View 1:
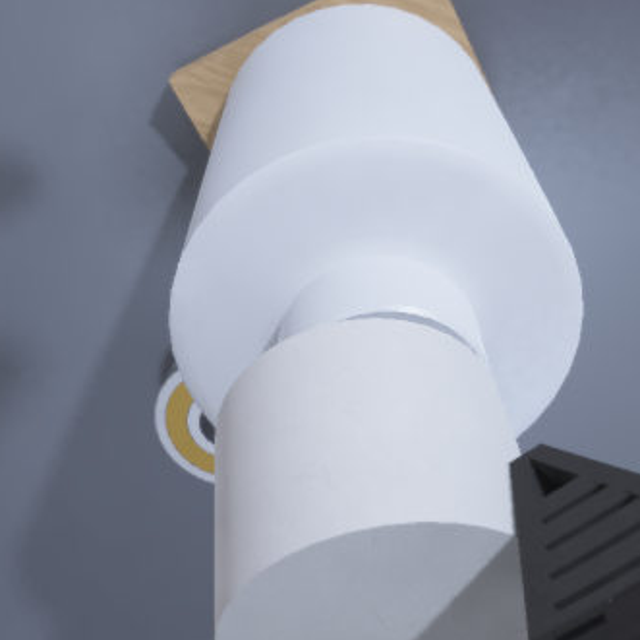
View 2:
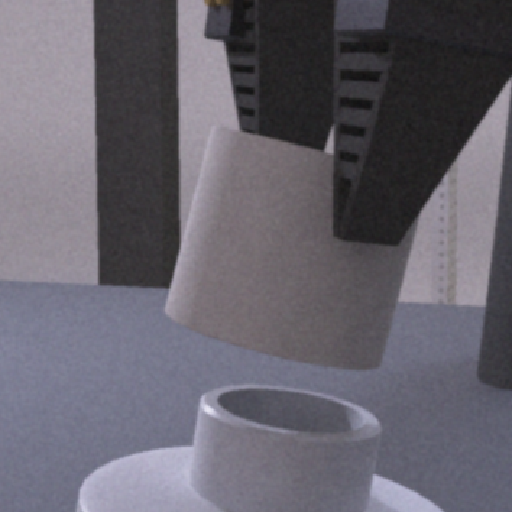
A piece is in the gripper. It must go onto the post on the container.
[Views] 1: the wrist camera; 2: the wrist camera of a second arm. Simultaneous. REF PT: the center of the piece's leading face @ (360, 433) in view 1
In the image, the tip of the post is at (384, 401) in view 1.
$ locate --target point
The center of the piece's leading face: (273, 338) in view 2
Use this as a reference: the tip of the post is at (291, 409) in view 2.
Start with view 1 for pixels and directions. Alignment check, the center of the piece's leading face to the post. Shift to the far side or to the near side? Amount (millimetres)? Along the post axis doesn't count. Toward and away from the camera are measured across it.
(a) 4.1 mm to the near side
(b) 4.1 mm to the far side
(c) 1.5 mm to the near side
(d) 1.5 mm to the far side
b
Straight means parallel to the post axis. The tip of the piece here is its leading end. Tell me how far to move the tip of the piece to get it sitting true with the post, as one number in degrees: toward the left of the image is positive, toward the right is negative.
-5°
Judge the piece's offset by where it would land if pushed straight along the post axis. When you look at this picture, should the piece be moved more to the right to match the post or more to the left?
right
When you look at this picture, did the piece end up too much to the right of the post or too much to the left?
left
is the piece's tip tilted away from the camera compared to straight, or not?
no
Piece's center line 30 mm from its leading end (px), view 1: (393, 631)
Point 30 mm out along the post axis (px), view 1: (397, 560)
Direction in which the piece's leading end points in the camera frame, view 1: [-0.07, -0.54, 0.84]
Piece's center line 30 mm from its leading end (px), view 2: (319, 159)
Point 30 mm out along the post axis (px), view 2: (319, 230)
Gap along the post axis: 11.8 mm
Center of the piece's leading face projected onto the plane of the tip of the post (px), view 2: (262, 408)
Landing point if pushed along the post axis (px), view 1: (357, 379)
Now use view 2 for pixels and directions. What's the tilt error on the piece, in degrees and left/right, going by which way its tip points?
6° left
